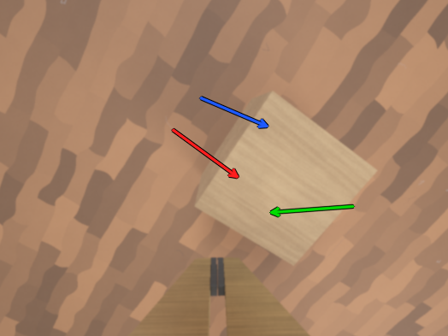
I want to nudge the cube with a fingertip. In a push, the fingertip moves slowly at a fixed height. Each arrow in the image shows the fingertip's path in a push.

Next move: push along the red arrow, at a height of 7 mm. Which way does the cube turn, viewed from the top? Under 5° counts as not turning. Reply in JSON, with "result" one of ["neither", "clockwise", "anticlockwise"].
{"result": "anticlockwise"}
